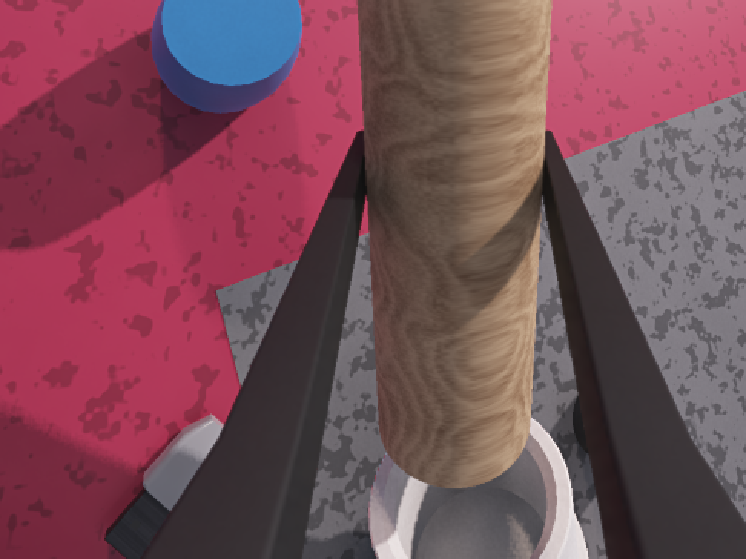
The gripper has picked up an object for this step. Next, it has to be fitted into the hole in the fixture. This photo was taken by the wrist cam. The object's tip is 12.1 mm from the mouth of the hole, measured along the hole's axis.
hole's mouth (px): (469, 495)
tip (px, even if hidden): (454, 420)
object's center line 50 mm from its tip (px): (454, 205)
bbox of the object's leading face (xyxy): [387, 366, 521, 485]
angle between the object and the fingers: 90 deg
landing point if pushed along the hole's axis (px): (462, 456)

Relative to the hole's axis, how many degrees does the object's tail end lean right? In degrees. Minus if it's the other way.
9

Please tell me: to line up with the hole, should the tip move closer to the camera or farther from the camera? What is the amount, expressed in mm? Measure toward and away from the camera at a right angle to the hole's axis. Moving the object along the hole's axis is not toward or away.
closer, 7.5 mm

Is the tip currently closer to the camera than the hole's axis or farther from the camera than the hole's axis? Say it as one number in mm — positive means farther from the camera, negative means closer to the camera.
7.5

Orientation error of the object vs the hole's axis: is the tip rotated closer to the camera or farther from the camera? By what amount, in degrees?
closer, 6 deg

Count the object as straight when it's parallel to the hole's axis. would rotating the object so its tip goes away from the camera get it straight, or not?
yes
